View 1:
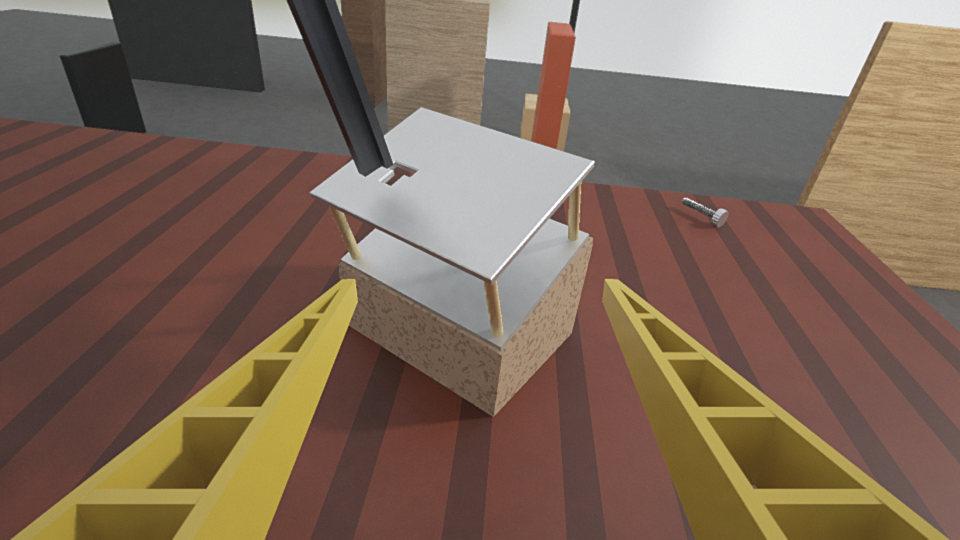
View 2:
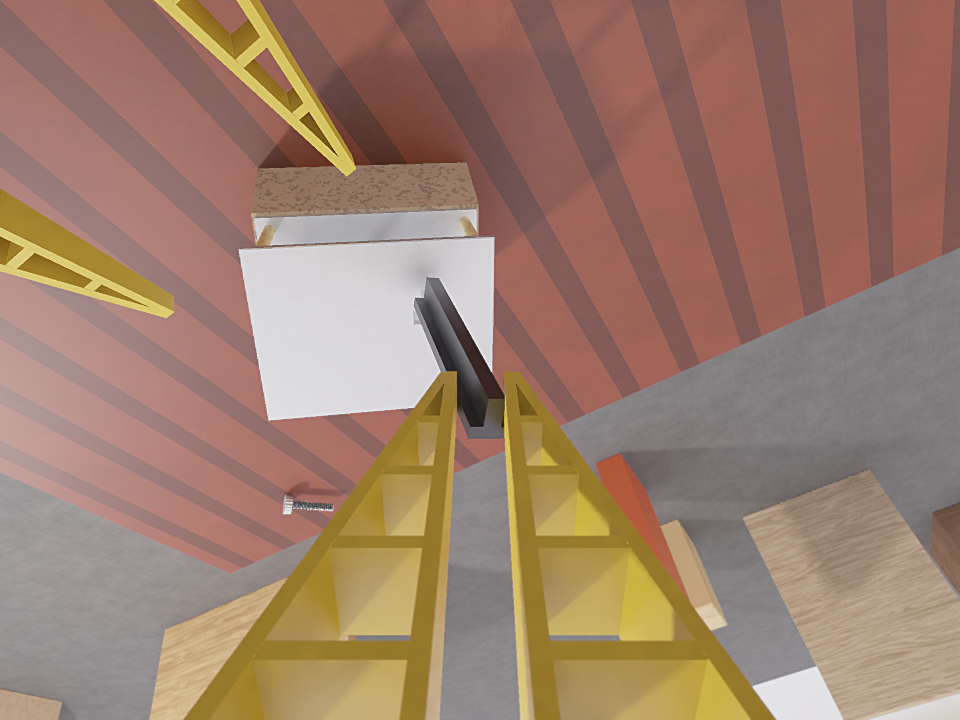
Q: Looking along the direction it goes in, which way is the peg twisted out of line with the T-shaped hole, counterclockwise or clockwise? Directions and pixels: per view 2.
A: It's twisted 9° clockwise out of line.
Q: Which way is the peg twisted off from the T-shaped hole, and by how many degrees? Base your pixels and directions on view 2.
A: Clockwise, 9°
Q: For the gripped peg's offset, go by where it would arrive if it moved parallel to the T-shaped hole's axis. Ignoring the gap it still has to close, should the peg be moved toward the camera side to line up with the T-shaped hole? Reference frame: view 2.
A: No
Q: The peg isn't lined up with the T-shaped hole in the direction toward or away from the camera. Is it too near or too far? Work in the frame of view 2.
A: Too near
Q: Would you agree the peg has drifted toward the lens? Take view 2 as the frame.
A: Yes
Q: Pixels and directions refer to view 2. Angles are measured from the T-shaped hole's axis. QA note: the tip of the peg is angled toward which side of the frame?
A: Left
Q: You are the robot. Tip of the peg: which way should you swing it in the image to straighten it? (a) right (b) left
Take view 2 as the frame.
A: a
